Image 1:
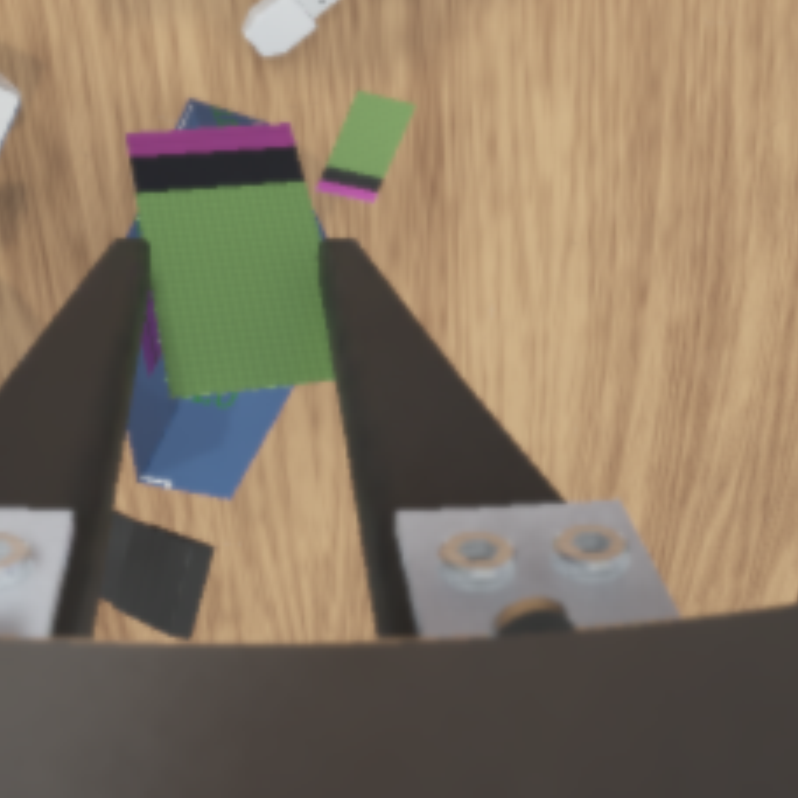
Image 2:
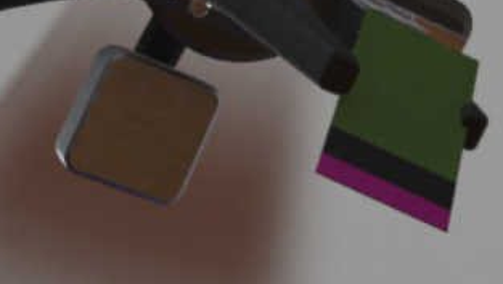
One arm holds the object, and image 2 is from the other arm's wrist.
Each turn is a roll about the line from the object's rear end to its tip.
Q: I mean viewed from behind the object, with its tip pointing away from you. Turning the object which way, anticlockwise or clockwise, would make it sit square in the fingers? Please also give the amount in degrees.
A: 8 degrees anticlockwise
